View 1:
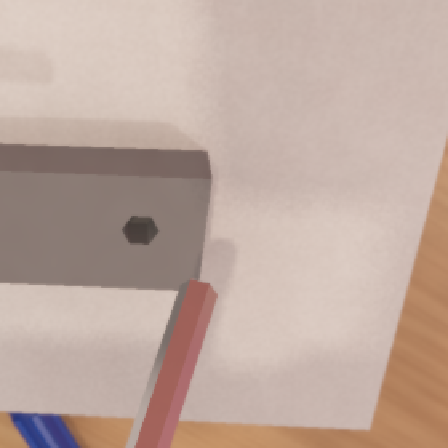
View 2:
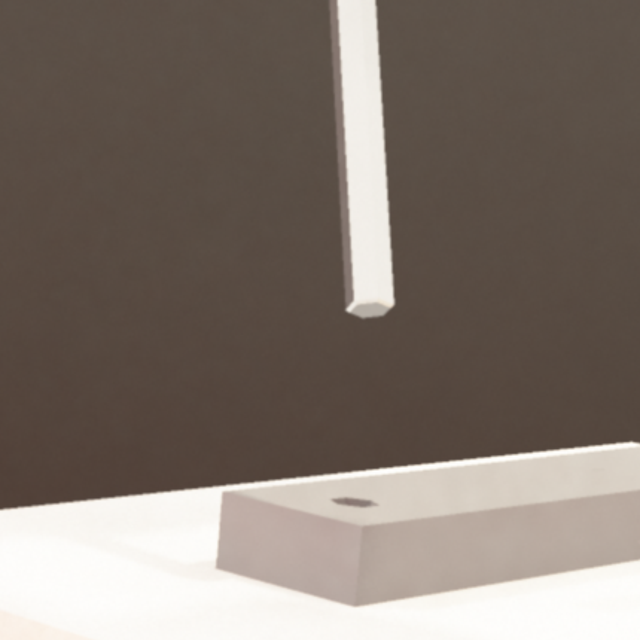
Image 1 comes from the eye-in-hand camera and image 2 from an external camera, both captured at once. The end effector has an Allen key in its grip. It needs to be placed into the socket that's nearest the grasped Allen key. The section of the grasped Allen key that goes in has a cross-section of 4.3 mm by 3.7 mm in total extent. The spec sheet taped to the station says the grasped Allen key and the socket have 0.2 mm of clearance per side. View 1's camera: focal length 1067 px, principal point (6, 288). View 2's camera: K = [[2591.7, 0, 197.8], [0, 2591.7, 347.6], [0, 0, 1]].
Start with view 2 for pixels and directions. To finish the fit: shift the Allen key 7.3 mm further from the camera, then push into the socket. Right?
Not yet. Tilt the Allen key's back end 7.8° to the right and 28.8° nearer to the camera, pivoting on its tip. Then make that move, and guide it straight in.
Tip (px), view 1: (199, 288)
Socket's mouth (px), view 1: (140, 230)
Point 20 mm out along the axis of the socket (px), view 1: (145, 324)
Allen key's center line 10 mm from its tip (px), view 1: (174, 364)
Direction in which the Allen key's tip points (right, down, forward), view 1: [0.35, -0.82, 0.46]
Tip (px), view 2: (369, 309)
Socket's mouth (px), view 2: (354, 502)
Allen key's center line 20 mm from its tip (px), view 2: (358, 109)
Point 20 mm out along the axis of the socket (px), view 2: (373, 288)
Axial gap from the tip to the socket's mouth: 18.8 mm
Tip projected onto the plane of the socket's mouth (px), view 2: (351, 516)
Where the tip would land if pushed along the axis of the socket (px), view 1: (188, 202)

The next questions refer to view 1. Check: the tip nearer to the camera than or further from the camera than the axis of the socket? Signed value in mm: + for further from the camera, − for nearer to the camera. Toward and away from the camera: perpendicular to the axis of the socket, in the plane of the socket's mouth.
-3.5

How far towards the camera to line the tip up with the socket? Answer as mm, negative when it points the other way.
-3.5
